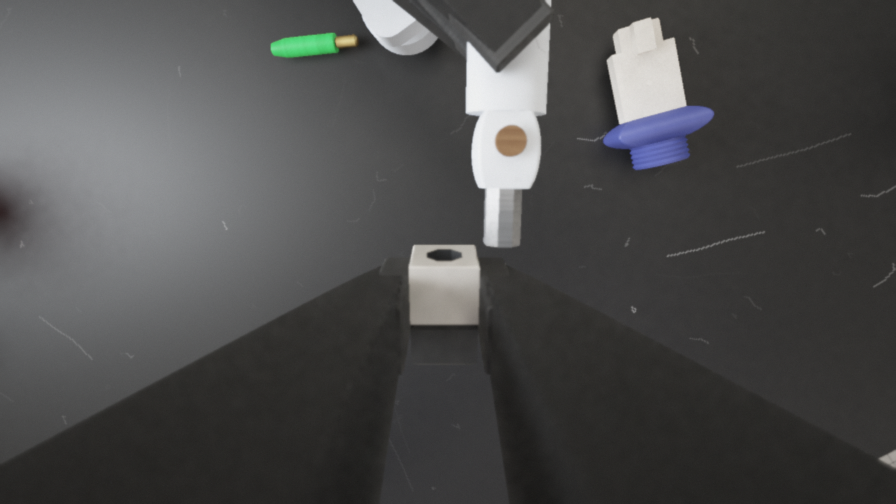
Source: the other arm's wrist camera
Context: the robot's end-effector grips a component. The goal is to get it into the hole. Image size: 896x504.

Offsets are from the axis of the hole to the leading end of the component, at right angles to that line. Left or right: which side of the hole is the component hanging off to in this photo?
right
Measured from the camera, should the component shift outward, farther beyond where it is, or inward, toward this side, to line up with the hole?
Inward
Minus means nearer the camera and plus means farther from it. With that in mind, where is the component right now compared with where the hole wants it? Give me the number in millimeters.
+1.5 mm
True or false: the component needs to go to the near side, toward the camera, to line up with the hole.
True
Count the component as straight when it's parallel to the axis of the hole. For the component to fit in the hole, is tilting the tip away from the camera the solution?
Yes
